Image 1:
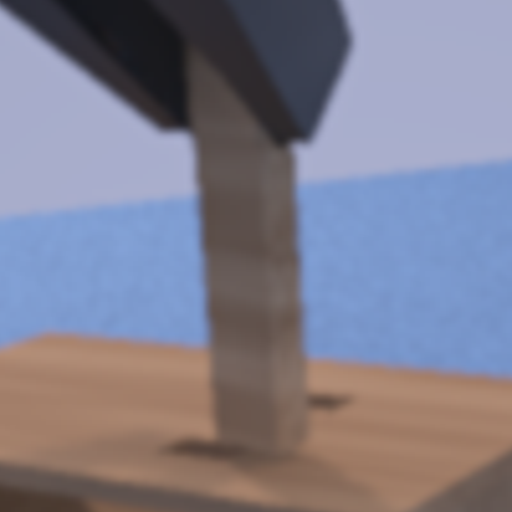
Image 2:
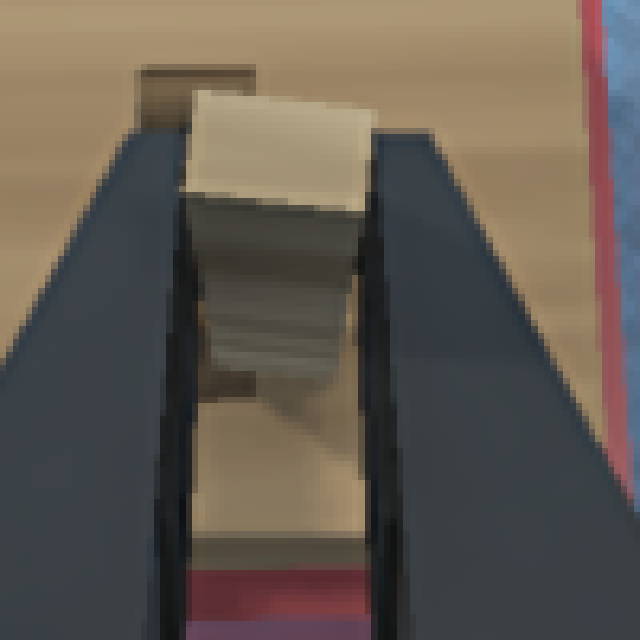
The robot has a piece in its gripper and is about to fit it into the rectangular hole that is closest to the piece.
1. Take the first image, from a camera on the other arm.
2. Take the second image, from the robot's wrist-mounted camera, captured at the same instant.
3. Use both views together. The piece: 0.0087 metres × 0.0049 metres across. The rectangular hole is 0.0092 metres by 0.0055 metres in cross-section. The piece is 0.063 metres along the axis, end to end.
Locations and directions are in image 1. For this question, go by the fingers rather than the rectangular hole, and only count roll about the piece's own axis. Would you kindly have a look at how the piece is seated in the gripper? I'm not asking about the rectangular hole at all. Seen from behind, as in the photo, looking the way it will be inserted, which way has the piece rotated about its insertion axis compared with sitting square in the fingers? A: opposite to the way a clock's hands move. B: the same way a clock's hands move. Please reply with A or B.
B
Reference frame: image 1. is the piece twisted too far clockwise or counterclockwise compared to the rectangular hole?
clockwise
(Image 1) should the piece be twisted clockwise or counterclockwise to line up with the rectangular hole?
counterclockwise
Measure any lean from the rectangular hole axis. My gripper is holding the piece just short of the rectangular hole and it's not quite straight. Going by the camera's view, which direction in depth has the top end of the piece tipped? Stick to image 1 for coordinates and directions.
Toward the camera
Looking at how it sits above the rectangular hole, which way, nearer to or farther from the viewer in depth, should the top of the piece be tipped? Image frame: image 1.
Away from the viewer
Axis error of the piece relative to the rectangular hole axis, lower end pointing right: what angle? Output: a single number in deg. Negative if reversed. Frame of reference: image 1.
-1
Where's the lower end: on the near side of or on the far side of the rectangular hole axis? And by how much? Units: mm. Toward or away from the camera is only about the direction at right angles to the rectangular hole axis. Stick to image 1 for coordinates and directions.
near side, 3.0 mm
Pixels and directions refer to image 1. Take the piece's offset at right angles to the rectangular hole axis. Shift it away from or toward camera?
Away
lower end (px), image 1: x=262, y=439
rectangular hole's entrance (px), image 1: x=206, y=448
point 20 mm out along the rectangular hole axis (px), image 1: x=187, y=257
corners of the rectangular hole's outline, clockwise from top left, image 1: x=154, y=451, x=187, y=436, x=257, y=446, x=225, y=461
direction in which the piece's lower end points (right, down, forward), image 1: [0.04, 0.91, 0.40]
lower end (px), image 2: x=279, y=339
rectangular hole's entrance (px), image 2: x=191, y=362
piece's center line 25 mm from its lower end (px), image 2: x=279, y=282
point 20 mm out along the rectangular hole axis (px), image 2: x=164, y=309
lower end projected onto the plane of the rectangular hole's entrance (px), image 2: x=280, y=343
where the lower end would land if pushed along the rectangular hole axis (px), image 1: x=263, y=452
